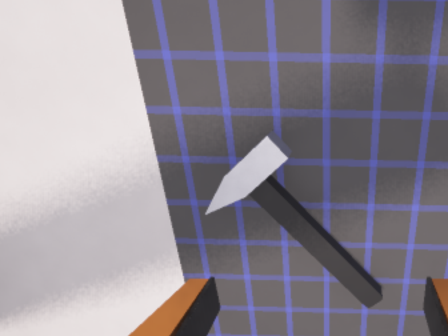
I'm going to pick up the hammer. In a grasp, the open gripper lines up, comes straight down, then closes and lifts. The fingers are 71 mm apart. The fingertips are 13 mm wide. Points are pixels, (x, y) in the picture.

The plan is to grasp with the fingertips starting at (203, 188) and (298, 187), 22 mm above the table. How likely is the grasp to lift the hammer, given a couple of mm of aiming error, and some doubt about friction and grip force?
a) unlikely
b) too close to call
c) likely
b
